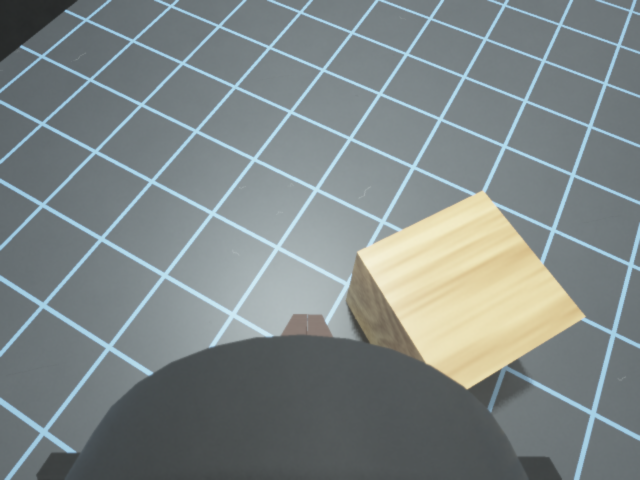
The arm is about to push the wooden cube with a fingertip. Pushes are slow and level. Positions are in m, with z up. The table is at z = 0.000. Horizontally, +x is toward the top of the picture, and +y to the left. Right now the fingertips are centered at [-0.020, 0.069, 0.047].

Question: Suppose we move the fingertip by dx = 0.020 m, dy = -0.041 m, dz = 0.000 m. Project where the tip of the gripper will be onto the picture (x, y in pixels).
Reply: [425, 276]

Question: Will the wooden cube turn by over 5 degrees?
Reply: Yes
